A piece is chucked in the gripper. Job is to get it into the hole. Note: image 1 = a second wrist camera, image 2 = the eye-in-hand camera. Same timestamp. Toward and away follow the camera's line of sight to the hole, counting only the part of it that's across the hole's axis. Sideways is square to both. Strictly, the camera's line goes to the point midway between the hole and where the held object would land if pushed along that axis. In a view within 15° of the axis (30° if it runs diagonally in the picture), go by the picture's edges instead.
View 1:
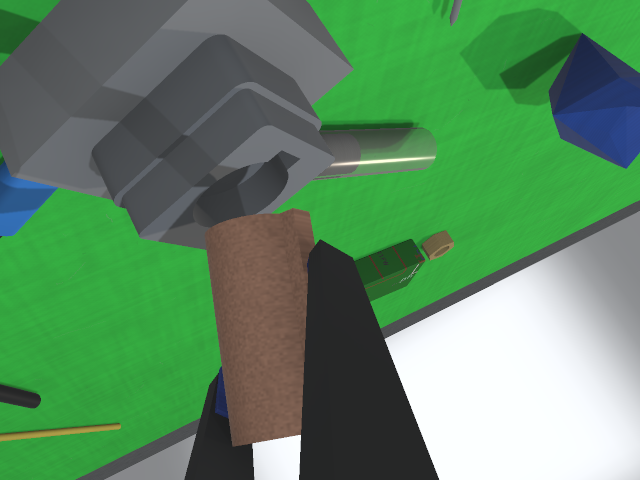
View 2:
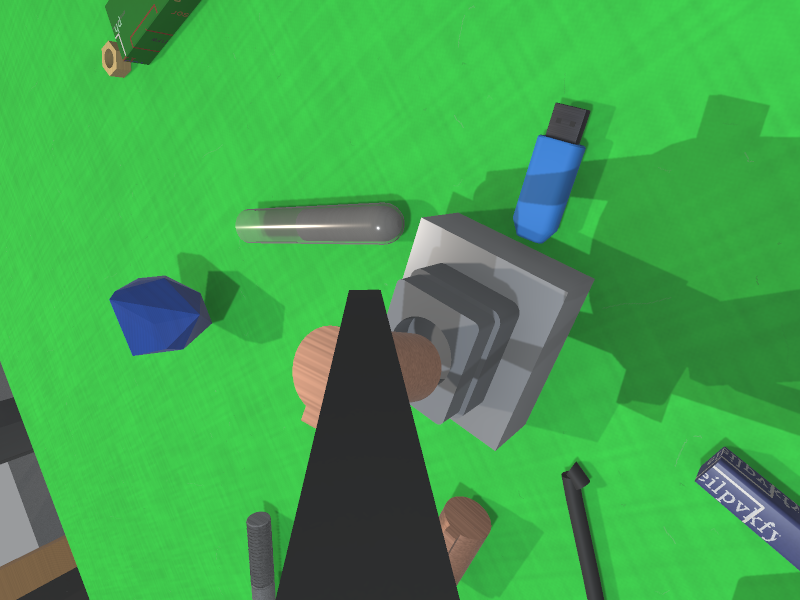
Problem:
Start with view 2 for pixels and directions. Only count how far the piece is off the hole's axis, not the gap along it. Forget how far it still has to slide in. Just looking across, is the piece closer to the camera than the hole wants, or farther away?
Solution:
closer
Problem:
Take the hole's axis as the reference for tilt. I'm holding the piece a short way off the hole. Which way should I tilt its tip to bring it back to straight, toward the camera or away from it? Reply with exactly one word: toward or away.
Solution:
toward
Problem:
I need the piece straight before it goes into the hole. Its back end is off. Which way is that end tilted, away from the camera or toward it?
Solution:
Toward the camera.
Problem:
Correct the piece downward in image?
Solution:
No
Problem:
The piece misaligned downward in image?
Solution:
Yes
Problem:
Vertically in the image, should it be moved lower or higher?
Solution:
Higher
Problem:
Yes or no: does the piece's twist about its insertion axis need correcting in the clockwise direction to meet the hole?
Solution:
Yes
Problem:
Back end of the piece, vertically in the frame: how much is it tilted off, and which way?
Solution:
10°, up
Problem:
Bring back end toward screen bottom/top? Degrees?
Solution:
Toward screen bottom, 10°
